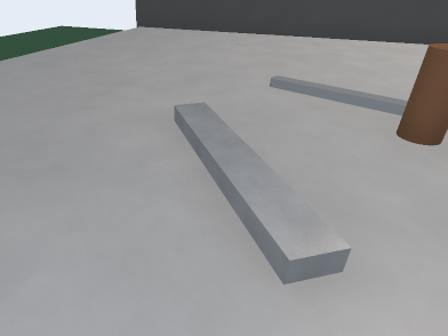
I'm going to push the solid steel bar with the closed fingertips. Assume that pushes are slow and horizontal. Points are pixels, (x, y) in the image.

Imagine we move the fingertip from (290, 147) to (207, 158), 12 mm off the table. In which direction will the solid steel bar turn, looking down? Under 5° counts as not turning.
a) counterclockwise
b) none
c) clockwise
a
